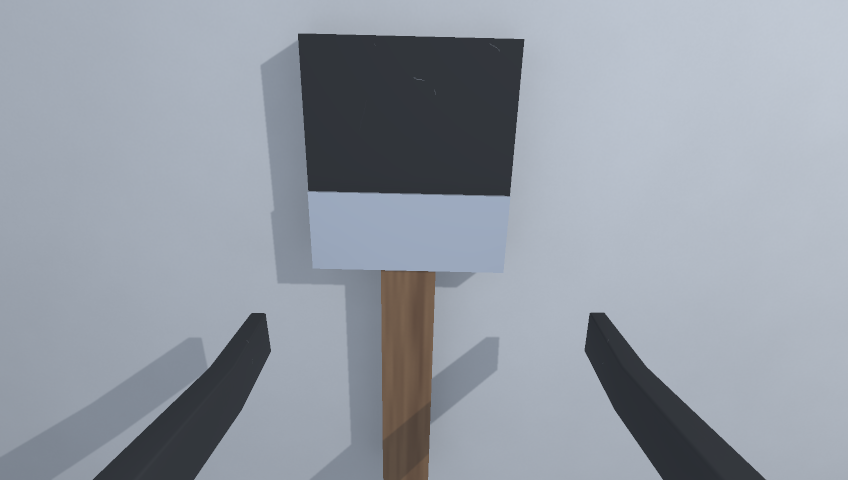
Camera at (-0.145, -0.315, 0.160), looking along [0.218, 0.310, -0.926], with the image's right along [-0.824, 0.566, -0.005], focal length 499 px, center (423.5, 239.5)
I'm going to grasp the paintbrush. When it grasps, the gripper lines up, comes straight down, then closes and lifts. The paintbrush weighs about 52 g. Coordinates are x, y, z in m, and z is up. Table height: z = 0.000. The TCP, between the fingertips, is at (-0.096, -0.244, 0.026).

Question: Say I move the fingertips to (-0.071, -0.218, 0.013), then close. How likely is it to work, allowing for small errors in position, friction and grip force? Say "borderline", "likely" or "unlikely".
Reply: borderline

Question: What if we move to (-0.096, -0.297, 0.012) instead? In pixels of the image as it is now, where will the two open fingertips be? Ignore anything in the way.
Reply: (168, 186) and (493, 185)

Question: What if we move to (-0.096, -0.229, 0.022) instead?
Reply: (302, 358) and (604, 357)
